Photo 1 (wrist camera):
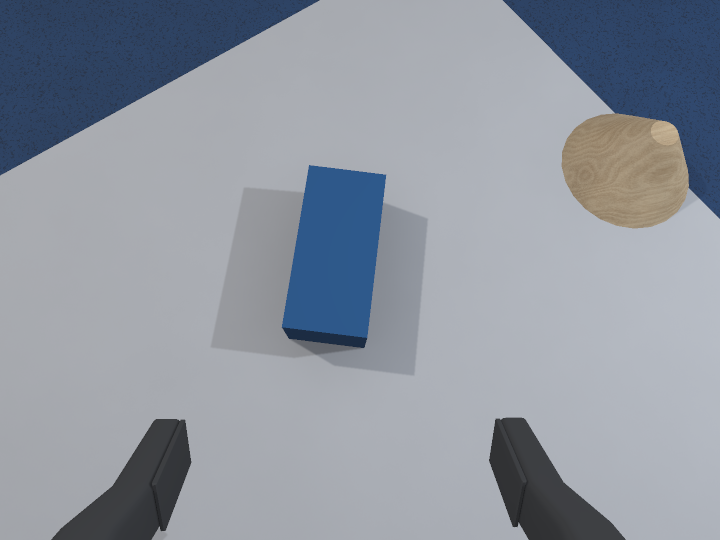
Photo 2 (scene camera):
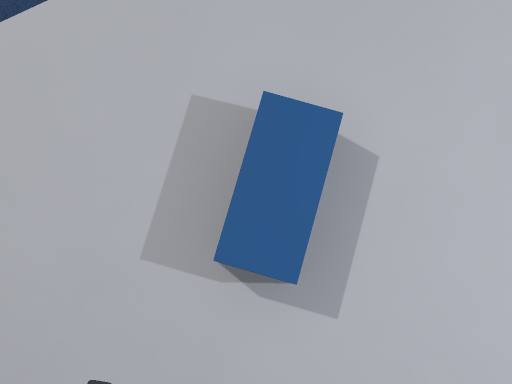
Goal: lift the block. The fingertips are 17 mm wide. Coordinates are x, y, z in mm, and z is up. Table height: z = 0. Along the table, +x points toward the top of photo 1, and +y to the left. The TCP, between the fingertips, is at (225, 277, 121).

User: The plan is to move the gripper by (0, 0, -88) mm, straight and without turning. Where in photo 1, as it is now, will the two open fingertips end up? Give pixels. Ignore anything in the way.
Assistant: (242, 435) and (440, 434)

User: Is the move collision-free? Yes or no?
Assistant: Yes
